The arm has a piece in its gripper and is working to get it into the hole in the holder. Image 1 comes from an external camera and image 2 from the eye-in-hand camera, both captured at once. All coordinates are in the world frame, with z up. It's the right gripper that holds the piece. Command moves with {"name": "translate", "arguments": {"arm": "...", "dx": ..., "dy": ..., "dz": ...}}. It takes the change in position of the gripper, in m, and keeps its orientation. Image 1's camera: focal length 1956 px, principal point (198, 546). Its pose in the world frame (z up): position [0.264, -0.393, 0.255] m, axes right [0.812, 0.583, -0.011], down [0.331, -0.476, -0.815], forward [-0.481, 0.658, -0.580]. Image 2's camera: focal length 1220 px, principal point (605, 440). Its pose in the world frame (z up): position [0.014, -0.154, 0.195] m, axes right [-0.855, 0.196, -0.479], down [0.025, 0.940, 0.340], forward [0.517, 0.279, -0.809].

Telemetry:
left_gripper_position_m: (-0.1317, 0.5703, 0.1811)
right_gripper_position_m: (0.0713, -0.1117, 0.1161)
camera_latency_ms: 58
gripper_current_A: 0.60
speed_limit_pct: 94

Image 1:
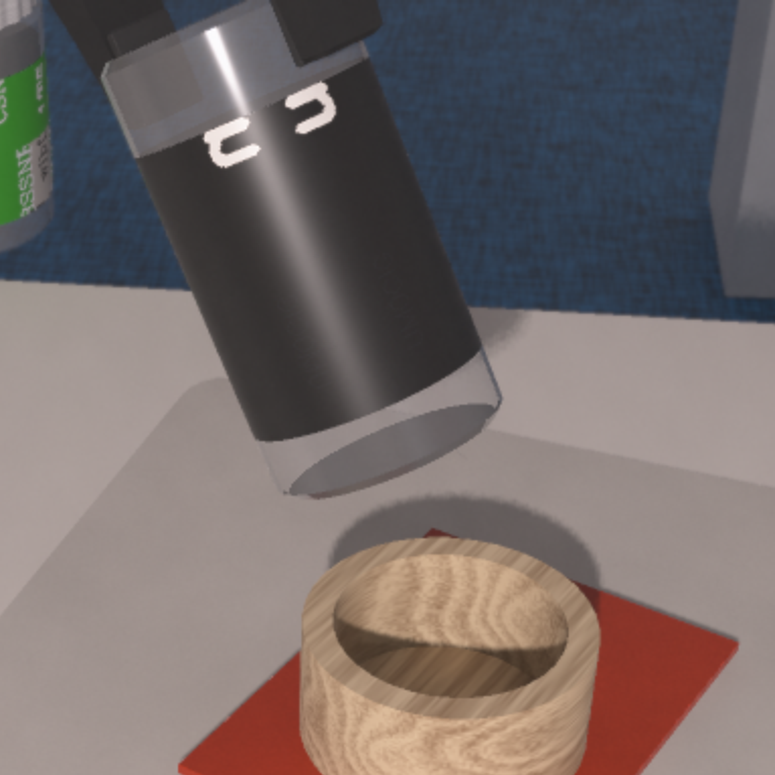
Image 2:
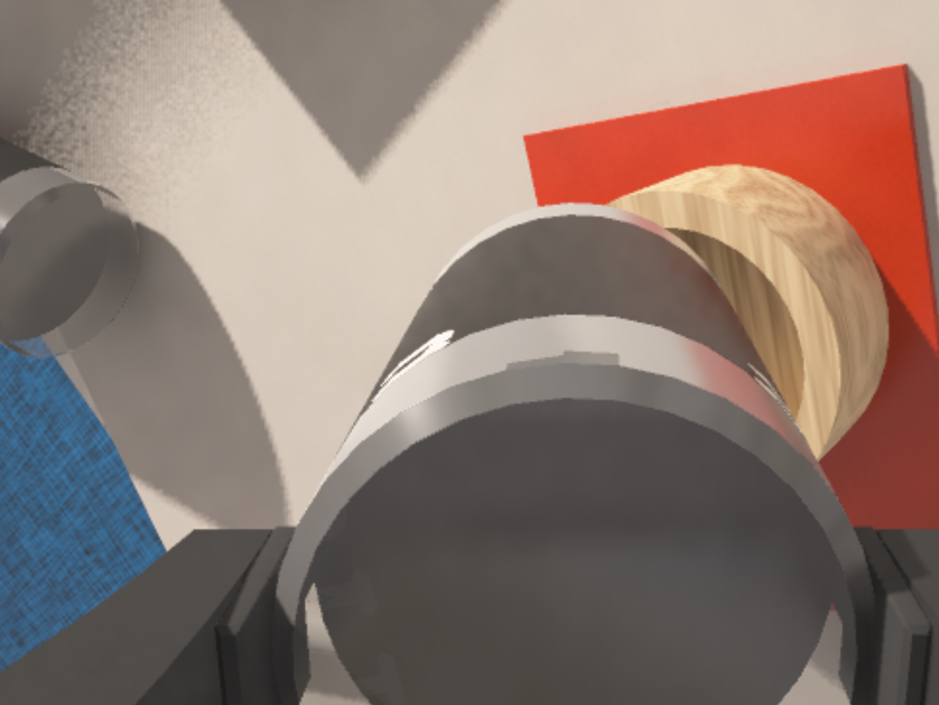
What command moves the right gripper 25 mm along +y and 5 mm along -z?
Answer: {"name": "translate", "arguments": {"arm": "right", "dx": 0.0000, "dy": 0.0250, "dz": -0.0050}}

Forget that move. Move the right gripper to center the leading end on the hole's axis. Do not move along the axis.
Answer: {"name": "translate", "arguments": {"arm": "right", "dx": 0.0088, "dy": 0.0127, "dz": 0.0000}}
